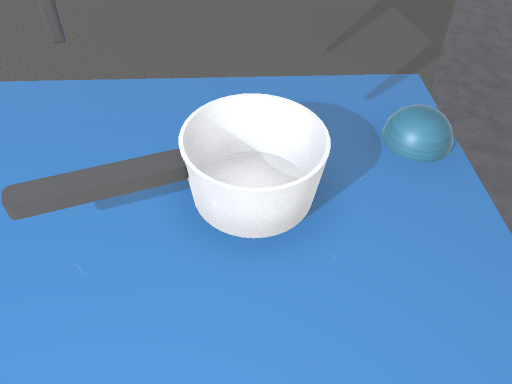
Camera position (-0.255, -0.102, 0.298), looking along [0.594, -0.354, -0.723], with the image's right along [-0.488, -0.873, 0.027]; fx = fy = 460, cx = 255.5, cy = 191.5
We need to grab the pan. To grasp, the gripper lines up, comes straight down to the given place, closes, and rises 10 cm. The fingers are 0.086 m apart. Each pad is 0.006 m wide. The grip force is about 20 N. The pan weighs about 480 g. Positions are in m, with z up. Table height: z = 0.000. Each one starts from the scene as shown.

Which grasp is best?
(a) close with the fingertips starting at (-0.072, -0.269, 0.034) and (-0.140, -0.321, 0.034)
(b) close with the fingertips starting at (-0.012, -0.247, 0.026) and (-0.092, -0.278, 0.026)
(b)

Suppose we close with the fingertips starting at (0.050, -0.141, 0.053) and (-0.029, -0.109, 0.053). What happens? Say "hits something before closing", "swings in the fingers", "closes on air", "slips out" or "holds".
swings in the fingers
